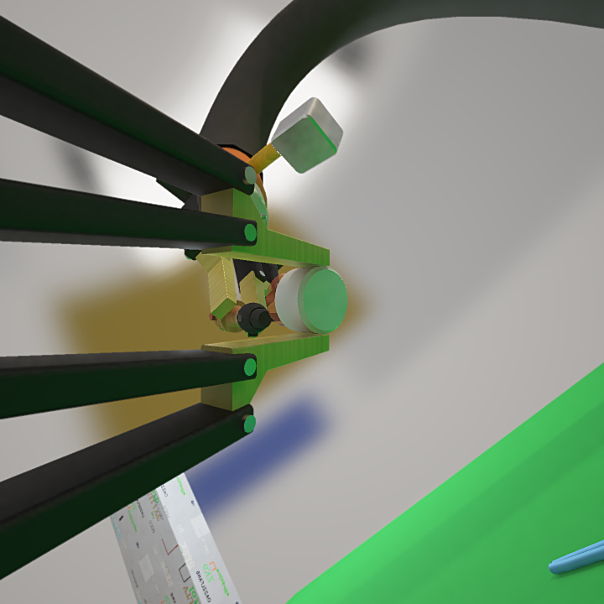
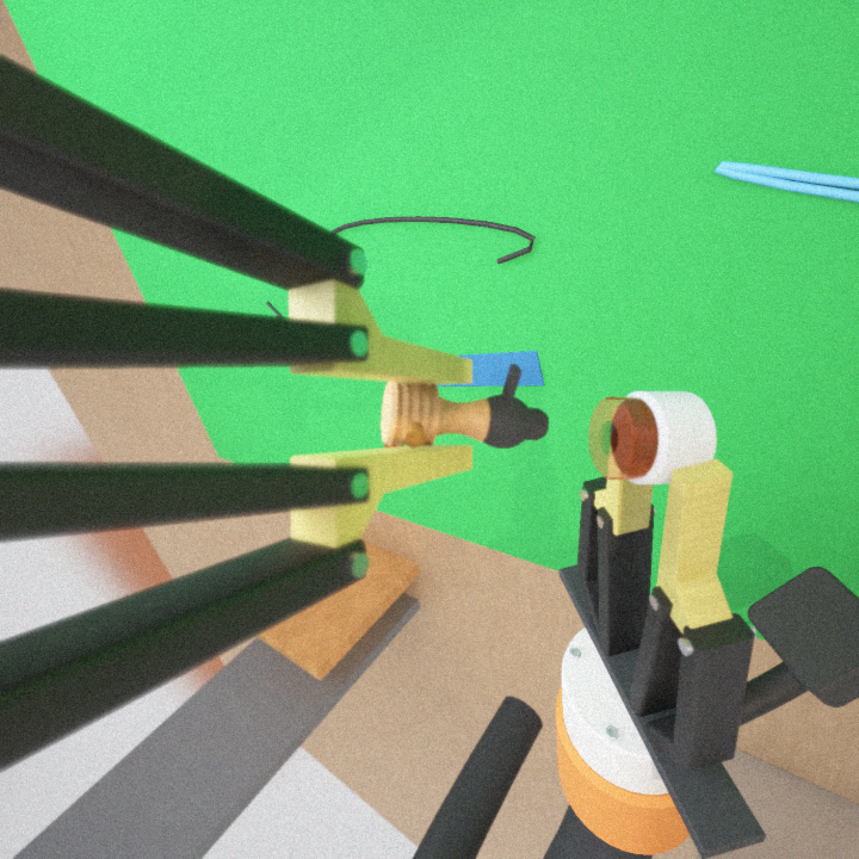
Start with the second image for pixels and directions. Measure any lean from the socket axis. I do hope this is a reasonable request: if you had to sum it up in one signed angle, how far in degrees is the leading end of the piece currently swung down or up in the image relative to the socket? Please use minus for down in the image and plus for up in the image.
-5°
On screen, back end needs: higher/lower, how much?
Lower, 5°
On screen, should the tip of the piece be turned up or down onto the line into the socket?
up
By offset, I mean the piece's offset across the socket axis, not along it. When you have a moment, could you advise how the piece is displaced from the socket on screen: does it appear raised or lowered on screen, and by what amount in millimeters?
Raised, 3.8 mm
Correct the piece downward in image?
Yes
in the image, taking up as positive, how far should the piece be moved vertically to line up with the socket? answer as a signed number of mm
-3.8 mm
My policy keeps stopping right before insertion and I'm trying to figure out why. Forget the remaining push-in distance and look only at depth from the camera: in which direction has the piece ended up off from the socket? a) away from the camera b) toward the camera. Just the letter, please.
a
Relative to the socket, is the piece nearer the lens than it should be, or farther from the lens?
Farther
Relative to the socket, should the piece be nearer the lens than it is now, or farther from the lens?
Nearer
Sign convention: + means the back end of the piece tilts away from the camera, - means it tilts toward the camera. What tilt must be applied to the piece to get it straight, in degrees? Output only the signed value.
+2
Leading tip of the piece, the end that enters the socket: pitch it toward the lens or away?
Toward the lens
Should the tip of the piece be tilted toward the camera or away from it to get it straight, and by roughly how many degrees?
Toward the camera, 2°
